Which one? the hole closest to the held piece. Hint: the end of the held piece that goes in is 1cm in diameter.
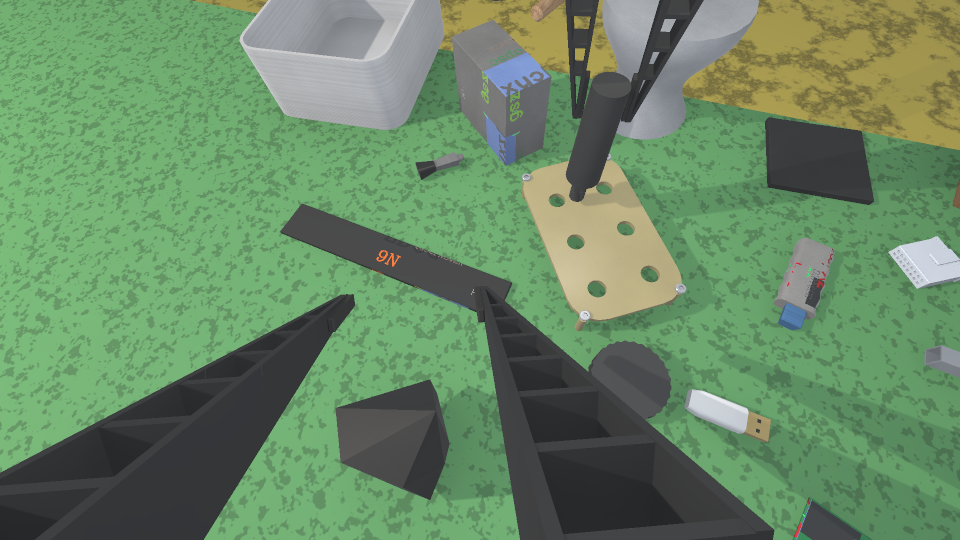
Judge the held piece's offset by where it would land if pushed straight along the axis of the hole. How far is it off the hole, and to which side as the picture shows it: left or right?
12 mm to the right

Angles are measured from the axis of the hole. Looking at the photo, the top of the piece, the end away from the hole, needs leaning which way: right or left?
left
